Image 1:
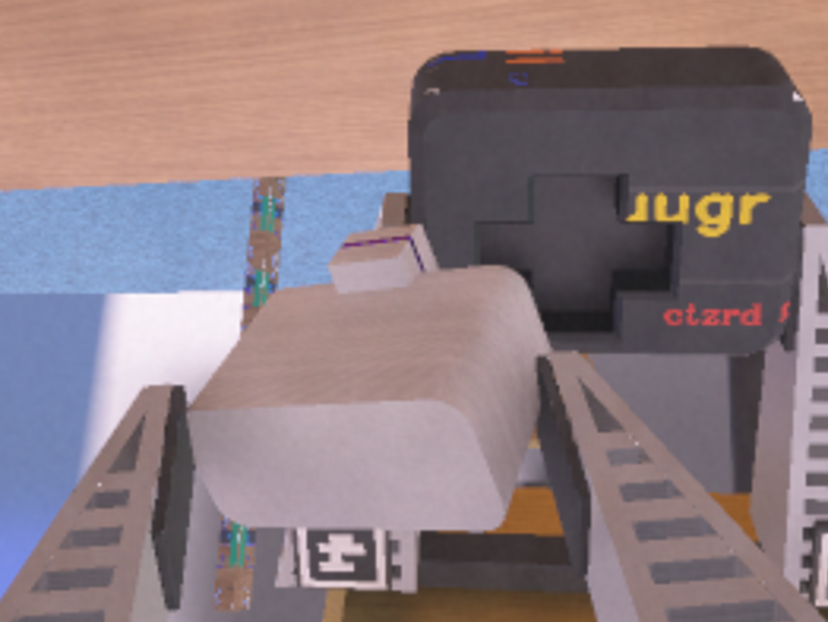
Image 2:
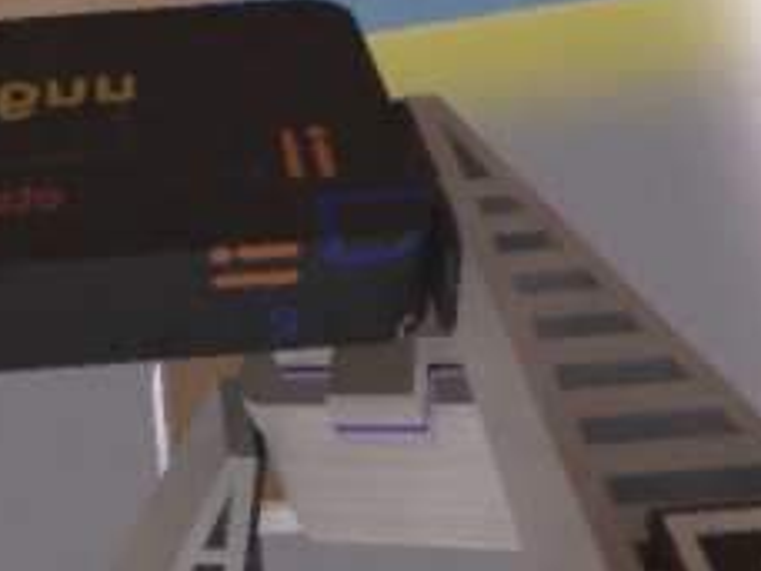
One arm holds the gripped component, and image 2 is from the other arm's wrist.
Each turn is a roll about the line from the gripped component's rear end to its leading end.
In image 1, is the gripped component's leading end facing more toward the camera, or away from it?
away

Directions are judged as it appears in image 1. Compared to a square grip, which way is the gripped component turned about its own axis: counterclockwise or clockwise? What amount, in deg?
counterclockwise, 19°
